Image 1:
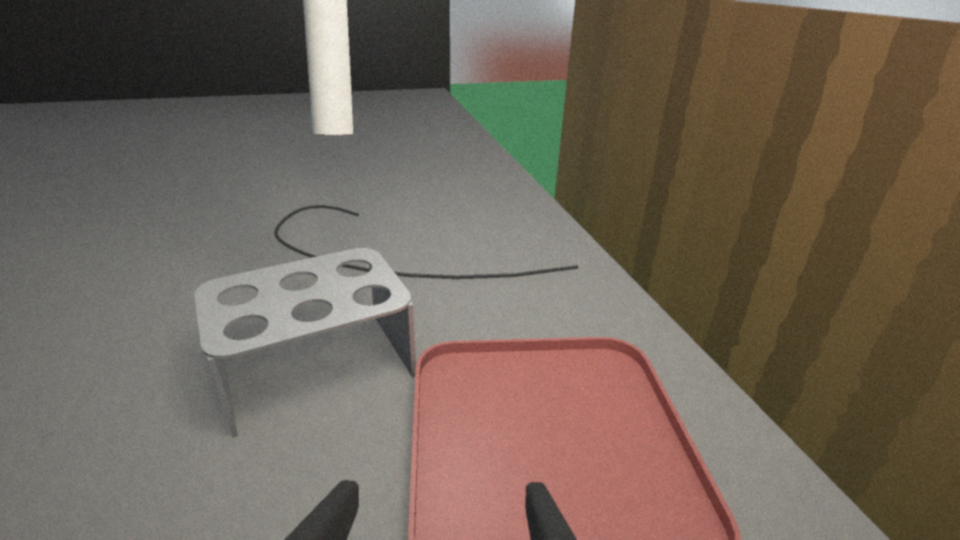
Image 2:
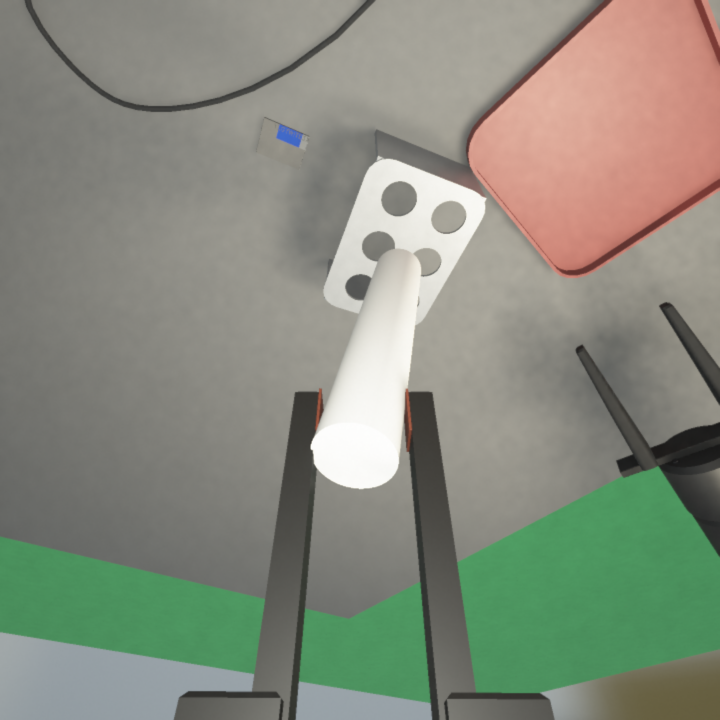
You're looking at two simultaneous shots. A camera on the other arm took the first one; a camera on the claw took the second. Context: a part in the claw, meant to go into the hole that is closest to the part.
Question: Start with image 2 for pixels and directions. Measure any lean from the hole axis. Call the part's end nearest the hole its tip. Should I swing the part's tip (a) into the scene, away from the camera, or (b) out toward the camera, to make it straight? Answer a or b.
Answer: b

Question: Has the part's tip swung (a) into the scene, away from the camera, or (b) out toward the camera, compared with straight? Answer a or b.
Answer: a

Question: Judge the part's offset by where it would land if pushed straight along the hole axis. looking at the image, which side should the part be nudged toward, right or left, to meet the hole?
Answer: right

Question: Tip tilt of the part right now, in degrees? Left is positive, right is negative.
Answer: -7°

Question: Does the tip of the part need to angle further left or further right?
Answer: Further left

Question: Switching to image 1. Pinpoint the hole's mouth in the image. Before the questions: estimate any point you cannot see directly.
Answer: (354, 267)

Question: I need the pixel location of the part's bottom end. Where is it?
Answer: (333, 135)

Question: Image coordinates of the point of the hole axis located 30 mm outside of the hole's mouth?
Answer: (349, 225)

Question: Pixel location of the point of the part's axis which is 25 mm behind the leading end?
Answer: (330, 88)

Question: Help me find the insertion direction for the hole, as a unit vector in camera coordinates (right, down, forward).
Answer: [-0.02, 0.86, 0.51]

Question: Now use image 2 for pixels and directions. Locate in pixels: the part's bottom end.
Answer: (398, 269)

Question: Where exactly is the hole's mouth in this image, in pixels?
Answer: (399, 199)

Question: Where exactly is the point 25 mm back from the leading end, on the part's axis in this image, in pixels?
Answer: (393, 290)

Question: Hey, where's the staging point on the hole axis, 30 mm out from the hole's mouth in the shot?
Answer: (402, 220)

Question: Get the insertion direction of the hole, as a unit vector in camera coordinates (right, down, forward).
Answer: [0.01, -0.67, 0.74]

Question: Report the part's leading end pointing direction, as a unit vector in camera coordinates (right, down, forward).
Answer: [0.16, -0.53, 0.83]

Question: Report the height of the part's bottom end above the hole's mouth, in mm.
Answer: 85

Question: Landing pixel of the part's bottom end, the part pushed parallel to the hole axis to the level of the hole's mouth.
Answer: (390, 199)

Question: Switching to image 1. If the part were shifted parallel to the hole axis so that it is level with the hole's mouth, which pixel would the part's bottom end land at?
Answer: (349, 265)
